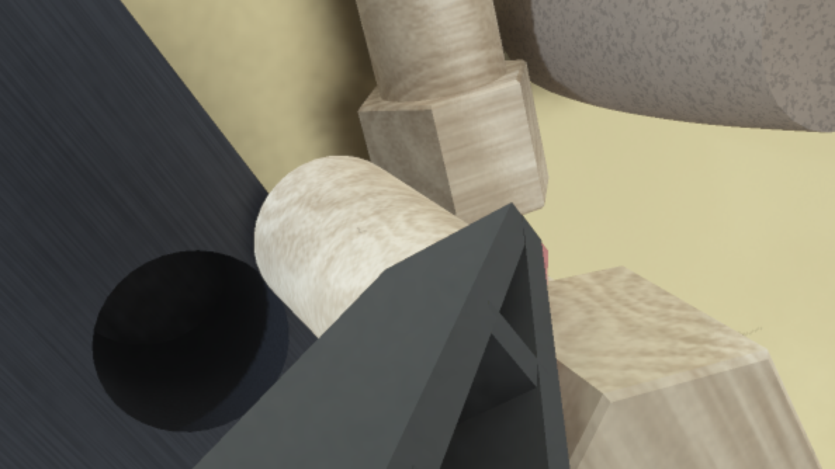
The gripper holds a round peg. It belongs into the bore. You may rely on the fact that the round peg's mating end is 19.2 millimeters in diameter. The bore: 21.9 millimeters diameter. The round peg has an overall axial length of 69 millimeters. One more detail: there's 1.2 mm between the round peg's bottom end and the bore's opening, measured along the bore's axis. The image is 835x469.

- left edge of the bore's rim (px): (93, 358)
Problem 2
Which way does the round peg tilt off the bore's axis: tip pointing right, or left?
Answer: left
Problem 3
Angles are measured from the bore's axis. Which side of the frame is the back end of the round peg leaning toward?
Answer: Right
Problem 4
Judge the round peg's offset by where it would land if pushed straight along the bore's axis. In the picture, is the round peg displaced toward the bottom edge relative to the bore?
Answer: No
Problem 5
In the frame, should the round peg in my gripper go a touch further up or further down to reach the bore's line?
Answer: down
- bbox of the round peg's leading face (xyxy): [254, 155, 410, 312]
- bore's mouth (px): (194, 343)
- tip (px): (335, 236)
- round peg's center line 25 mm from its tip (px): (425, 310)
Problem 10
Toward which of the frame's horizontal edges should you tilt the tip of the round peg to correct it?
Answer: Toward the bottom edge
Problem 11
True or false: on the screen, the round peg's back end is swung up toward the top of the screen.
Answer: False
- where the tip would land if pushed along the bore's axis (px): (332, 233)
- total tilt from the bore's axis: 6°
